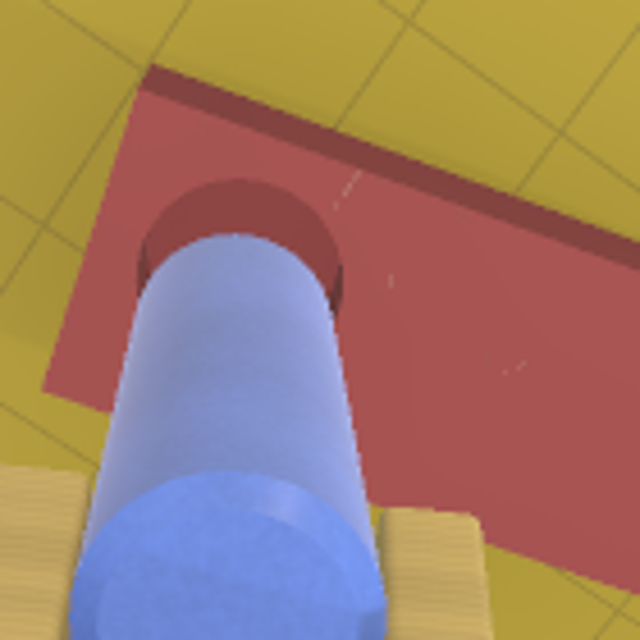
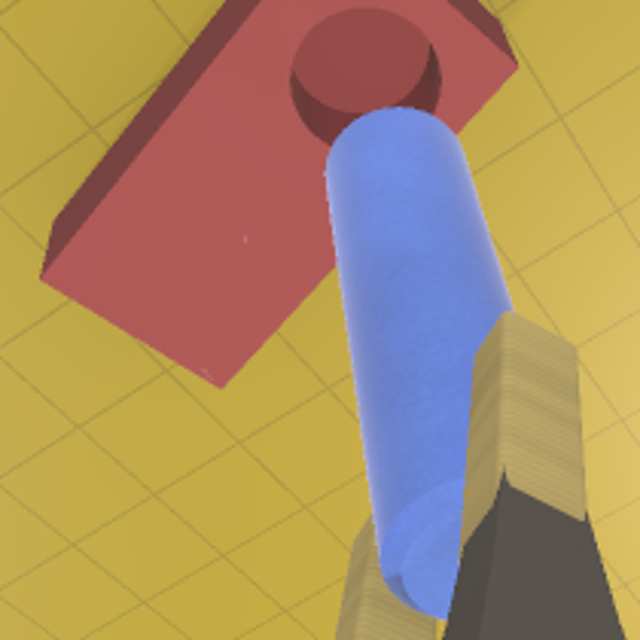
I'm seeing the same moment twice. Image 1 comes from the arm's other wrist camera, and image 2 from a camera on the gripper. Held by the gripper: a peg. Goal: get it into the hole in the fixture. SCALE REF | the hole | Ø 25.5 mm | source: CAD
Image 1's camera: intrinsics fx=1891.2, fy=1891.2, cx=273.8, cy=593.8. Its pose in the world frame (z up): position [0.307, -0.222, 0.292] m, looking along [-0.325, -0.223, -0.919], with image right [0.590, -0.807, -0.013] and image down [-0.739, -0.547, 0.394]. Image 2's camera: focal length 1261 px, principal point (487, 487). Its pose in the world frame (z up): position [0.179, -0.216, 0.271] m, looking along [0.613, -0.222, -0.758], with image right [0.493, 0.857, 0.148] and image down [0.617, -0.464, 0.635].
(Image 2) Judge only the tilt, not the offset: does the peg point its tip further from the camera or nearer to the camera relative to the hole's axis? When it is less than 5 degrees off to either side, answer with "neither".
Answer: neither
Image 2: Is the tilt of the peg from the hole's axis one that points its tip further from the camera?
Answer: No
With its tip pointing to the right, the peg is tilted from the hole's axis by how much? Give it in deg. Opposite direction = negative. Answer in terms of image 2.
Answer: -1
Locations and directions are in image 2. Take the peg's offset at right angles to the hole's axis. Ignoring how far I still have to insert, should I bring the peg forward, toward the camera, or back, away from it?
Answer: I should bring it forward.
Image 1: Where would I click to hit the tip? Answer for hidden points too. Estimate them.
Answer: (233, 329)
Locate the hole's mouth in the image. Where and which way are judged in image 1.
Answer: (239, 283)
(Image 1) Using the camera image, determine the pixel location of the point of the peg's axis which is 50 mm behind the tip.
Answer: (231, 471)
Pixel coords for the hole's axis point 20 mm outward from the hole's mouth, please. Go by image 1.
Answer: (234, 326)
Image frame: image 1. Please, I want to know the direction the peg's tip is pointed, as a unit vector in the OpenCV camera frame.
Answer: [-0.02, -0.37, 0.93]
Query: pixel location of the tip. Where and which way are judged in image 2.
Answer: (394, 168)
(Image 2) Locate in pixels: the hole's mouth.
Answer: (366, 83)
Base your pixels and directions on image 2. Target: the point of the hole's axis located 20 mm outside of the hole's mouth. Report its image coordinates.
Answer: (375, 133)
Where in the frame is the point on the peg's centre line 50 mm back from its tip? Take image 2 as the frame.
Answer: (439, 362)
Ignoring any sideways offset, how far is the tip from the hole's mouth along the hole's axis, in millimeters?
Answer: 30 mm
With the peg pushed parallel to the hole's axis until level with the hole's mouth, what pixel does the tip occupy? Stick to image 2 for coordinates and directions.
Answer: (378, 89)
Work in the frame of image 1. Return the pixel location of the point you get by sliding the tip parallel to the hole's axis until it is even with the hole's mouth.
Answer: (241, 264)
